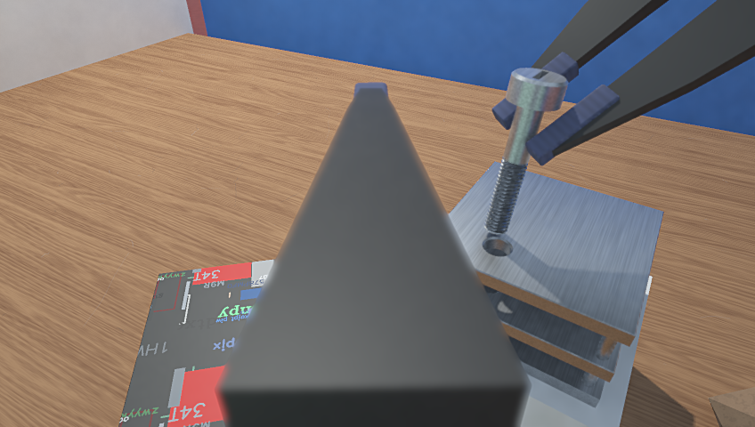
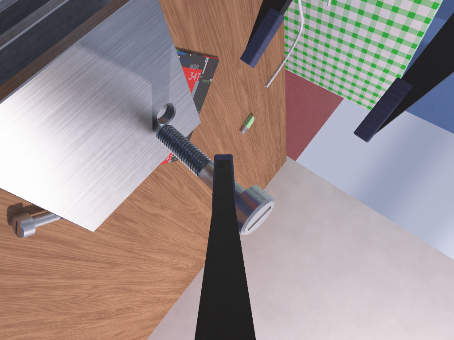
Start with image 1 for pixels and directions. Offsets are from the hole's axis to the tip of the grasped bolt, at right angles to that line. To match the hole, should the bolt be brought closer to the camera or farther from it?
Closer
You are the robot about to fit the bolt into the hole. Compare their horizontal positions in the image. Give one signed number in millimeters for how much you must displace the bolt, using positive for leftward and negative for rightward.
-2 mm
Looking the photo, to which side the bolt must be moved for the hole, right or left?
Right
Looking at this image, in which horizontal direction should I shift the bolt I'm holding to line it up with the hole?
To the right.
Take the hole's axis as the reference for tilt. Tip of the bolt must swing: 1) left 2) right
2
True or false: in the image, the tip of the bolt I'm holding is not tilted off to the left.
False
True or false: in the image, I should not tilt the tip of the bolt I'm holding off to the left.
True
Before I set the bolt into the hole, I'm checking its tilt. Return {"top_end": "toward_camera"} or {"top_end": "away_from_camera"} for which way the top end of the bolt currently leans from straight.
{"top_end": "away_from_camera"}
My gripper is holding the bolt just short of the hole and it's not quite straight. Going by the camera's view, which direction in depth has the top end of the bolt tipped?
Away from the camera
